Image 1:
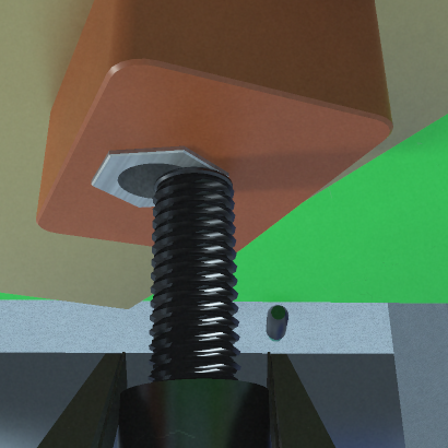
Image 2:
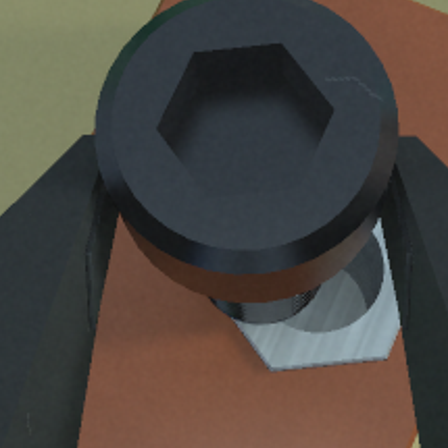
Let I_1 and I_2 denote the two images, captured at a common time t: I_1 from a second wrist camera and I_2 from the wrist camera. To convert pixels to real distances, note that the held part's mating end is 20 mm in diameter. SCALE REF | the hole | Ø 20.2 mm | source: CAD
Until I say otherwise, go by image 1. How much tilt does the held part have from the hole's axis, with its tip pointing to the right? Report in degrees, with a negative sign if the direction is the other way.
-1

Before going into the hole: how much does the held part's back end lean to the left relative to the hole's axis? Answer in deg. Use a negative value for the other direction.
-1

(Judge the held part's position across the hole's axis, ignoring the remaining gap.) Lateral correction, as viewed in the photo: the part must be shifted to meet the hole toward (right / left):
Left

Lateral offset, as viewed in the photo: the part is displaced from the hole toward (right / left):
Right

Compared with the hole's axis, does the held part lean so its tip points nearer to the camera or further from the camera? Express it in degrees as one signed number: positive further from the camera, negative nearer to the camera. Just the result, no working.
2

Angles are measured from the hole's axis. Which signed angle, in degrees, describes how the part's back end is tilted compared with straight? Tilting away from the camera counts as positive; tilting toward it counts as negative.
-2°
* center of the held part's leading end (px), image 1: (193, 184)
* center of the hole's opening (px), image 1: (159, 182)
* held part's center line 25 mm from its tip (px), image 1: (194, 282)
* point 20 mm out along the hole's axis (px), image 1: (155, 260)
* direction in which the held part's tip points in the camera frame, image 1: [-0.03, -0.87, 0.50]
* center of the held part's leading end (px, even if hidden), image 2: (260, 262)
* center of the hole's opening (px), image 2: (316, 266)
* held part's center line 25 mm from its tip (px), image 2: (256, 221)
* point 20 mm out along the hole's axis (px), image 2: (322, 230)
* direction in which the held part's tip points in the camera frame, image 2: [0.04, 0.29, 0.96]
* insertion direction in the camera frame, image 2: [0.02, 0.32, 0.95]
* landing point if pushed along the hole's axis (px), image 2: (260, 263)
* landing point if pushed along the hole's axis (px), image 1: (193, 182)
